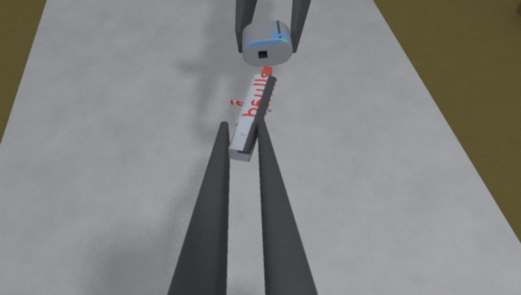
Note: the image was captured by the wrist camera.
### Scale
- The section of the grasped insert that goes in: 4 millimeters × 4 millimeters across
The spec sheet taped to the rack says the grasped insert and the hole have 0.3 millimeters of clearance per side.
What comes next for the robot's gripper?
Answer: Swing the grasped insert's tail end 16.3° to the right, pivoting on its tip. Roll it 3.0° anticlockwise, as seen from its tail end. Move the grasped insert 0.20 cm to the left. Then slide it straight in.
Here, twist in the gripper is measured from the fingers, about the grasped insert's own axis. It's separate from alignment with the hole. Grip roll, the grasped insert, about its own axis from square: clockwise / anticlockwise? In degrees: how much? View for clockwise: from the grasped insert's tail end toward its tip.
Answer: Hard to tell from this view: probably between 15.0° clockwise and 22.0° anticlockwise. A closer look or another angle would help.
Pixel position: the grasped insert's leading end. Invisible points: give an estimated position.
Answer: (268, 69)
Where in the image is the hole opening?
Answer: (262, 54)
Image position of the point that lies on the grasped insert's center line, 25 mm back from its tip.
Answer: (256, 104)
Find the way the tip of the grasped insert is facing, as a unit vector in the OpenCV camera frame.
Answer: [0.23, -0.76, 0.60]
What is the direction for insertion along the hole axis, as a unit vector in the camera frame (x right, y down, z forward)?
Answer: [-0.05, -0.78, 0.62]
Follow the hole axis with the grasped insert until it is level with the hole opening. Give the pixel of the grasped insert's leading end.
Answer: (266, 53)
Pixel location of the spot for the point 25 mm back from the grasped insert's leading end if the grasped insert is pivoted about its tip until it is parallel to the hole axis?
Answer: (272, 105)
